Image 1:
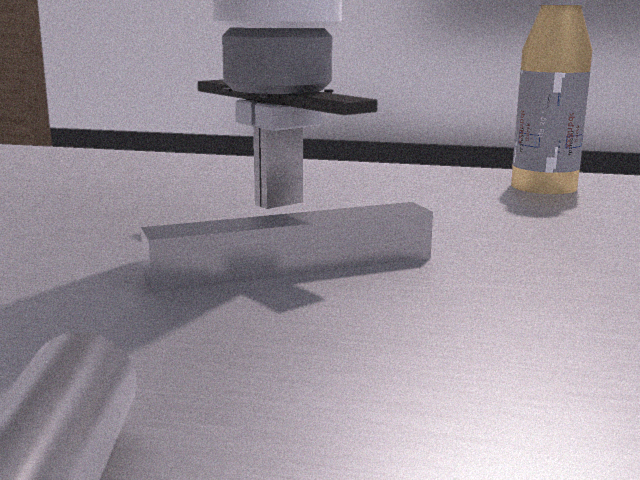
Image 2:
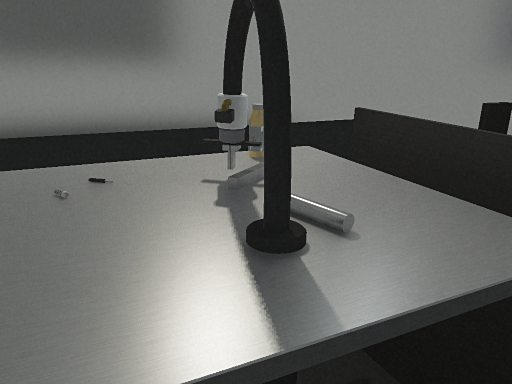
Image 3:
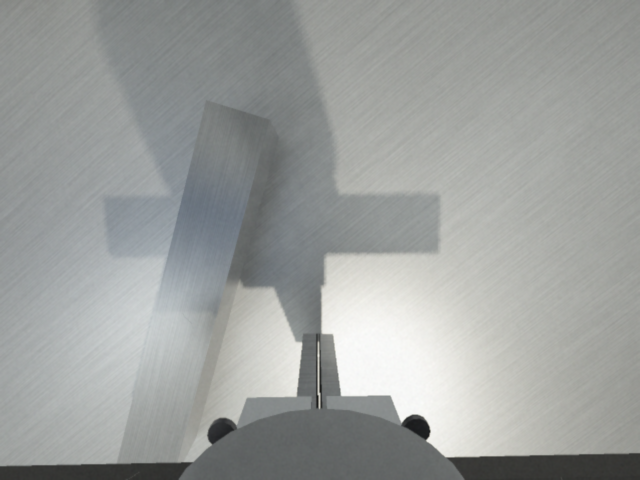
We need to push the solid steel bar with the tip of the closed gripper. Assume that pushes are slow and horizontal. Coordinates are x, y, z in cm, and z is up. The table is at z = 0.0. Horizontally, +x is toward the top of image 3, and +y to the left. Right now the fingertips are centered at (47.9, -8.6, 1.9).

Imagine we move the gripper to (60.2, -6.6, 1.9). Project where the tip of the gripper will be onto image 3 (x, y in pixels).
(259, 16)

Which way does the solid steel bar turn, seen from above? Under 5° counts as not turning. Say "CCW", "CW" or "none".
none

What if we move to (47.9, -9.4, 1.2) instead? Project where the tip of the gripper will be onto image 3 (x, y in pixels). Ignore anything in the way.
(339, 354)

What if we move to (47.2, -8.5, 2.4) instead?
(317, 388)

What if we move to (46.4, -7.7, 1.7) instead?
(297, 398)
